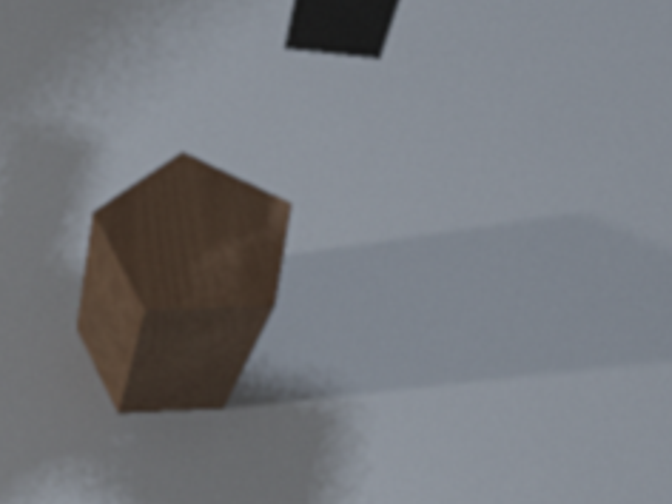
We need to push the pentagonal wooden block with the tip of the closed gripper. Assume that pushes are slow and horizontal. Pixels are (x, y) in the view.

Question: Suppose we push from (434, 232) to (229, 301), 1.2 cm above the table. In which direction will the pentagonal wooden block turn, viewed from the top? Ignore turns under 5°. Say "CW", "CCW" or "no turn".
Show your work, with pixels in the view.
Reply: In the view, it goes mostly left.
The center of mass is at (177, 296). Projected to the push's height, it's at (170, 320).
The push's line passes through the center of mass.
Pushing left, through the center of mass, slides it with almost no turn.
Answer: no turn
